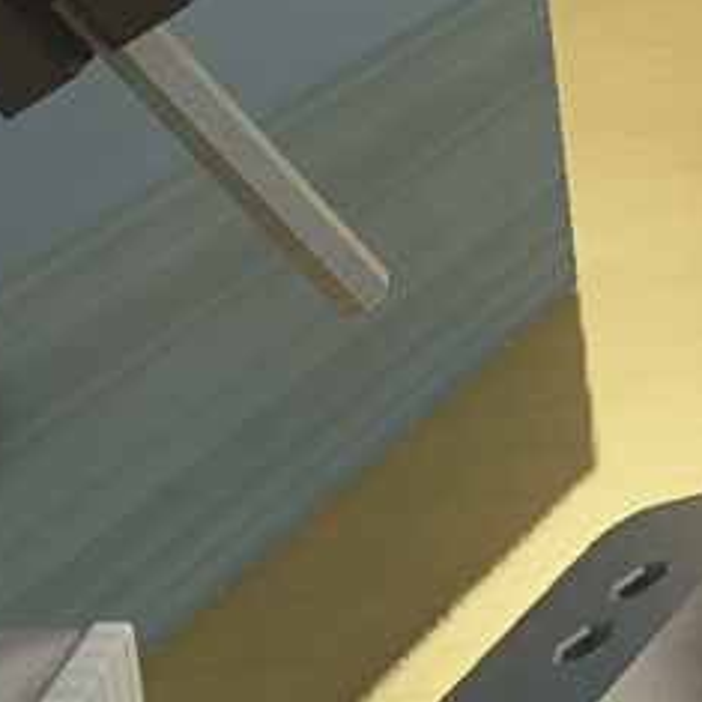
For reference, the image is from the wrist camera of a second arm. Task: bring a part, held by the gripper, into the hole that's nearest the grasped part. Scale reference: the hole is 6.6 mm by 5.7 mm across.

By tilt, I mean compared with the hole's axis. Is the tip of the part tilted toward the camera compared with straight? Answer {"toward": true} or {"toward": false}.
{"toward": false}

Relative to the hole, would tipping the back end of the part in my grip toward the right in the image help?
Yes
